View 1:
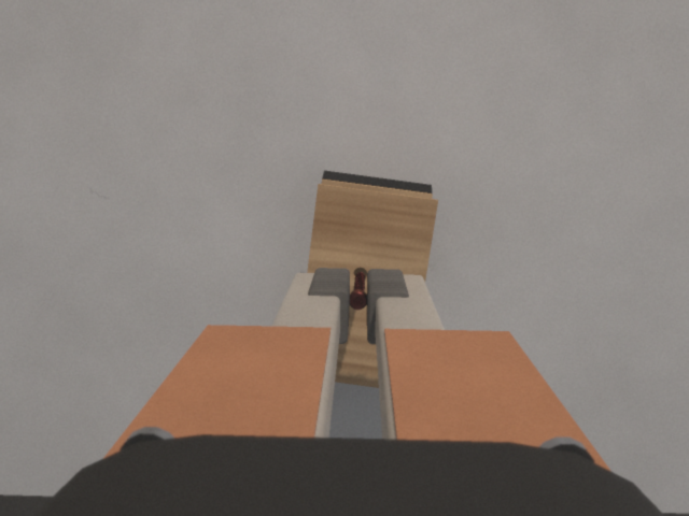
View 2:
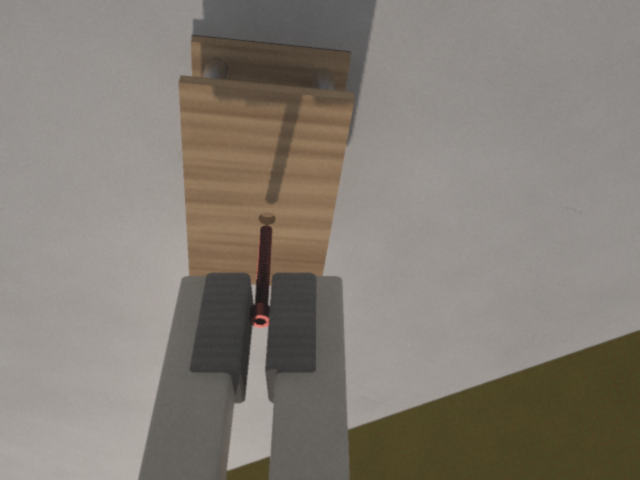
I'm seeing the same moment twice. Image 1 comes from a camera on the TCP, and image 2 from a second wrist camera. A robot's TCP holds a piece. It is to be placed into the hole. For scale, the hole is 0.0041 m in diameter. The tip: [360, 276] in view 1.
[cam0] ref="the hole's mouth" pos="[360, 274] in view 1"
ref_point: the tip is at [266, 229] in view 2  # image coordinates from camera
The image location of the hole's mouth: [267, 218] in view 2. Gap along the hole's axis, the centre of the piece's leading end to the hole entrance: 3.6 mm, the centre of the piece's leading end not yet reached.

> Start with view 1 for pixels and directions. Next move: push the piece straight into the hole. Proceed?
Yes. It's lined up and straight, so guide it straight in.
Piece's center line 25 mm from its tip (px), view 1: [358, 299]
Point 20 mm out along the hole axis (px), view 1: [359, 290]
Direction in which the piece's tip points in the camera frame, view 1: [0.04, -0.20, 0.98]
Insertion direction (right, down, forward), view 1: [0.03, -0.20, 0.98]
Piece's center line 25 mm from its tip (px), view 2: [260, 314]
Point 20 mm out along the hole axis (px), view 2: [262, 282]
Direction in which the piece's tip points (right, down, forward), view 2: [-0.02, -0.71, 0.71]
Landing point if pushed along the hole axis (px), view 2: [267, 218]
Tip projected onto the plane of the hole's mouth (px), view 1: [360, 274]
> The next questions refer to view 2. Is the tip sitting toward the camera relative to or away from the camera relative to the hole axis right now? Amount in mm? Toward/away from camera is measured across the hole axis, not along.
0.0 mm
